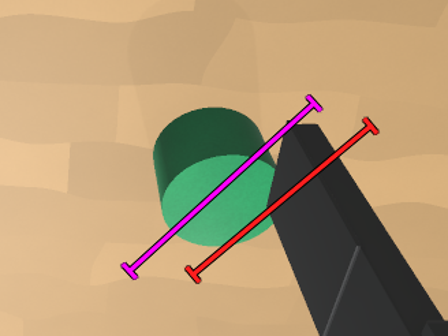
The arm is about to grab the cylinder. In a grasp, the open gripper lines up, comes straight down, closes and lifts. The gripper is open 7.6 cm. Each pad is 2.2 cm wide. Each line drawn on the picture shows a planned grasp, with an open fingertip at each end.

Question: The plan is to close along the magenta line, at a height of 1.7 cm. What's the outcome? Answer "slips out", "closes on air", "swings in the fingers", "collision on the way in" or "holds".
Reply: holds
